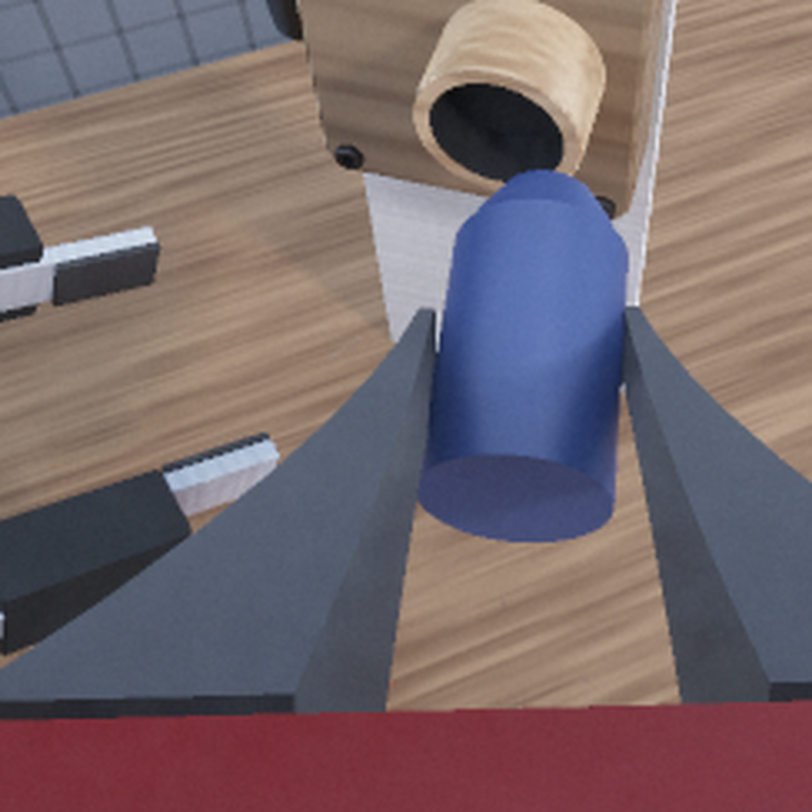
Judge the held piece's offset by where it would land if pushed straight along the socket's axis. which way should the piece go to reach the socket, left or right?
left
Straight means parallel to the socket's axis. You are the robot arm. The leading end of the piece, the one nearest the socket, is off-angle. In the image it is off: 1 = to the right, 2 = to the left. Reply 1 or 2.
2
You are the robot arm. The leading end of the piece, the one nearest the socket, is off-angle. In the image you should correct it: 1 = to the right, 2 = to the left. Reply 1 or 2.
1
